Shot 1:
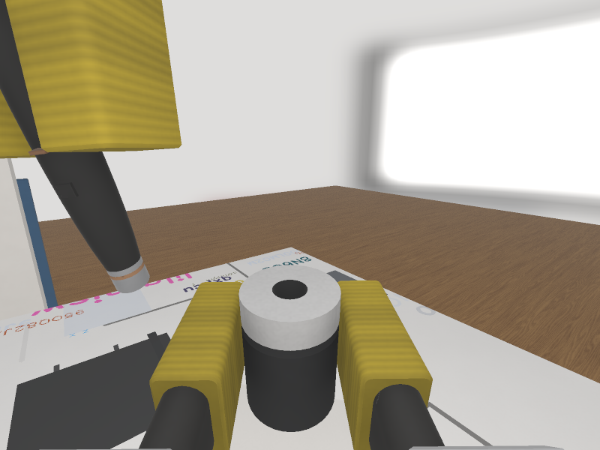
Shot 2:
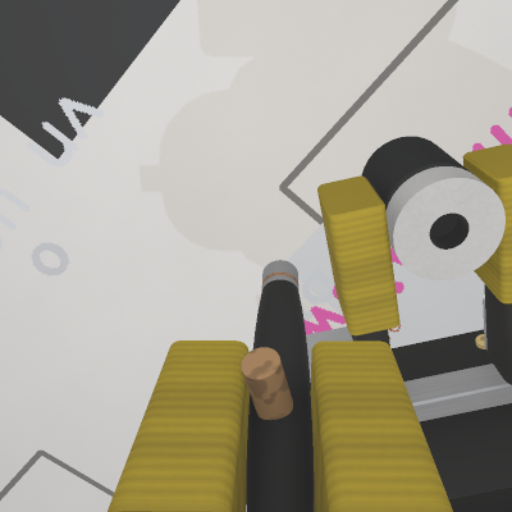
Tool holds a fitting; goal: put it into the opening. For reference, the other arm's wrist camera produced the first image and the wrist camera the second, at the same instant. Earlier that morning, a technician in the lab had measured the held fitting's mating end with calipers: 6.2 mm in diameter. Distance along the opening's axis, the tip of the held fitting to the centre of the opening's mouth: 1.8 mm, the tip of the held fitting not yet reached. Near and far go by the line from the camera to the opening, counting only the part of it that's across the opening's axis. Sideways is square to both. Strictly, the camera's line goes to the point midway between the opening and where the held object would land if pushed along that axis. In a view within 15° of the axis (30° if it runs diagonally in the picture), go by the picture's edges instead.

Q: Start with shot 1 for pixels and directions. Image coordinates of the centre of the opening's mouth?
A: [289, 289]
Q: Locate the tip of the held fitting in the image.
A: [133, 282]
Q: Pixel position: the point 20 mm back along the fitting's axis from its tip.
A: [88, 189]
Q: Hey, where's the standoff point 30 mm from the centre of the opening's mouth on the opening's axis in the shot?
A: [288, 131]
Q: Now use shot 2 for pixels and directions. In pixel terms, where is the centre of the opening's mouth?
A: [449, 231]
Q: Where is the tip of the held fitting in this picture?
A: [280, 273]
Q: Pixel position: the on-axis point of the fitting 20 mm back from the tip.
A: [280, 362]
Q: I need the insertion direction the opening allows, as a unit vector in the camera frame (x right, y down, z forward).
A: [-0.06, -0.43, 0.90]
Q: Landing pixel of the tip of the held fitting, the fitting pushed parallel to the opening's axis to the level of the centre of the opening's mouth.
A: [279, 268]
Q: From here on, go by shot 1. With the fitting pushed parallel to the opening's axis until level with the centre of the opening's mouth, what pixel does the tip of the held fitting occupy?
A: [135, 290]
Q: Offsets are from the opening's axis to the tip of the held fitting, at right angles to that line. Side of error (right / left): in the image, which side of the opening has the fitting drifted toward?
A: Left
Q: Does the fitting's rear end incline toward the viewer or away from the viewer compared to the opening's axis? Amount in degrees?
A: 7.1° toward
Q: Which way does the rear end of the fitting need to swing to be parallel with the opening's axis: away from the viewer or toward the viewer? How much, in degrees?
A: 7.1° away
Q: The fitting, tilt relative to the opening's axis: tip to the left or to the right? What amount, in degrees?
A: 8.6° right
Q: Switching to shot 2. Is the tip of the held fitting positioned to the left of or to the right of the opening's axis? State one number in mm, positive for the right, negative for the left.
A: -30
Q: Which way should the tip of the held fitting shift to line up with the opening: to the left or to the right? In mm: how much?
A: 30 mm right
